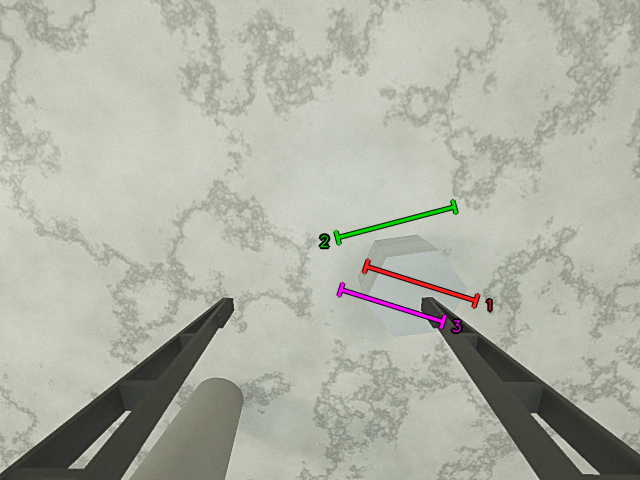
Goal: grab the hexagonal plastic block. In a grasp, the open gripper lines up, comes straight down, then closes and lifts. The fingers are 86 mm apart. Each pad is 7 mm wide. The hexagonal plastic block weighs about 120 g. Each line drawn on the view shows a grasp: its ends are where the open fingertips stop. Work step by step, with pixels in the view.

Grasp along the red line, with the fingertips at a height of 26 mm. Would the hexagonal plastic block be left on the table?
Open fingertips: [366, 266] and [475, 300]
Way in: clear.
The fingers overlap it by 19 mm from their tips.
Width at the pads: 58 mm
Once gripped, the pads press on it head-on.
Weight: about 120 g
Center of mass: [406, 282], 4 mm horizontally from the middle of where it's gripped
The pads can hold that.
Answer: No
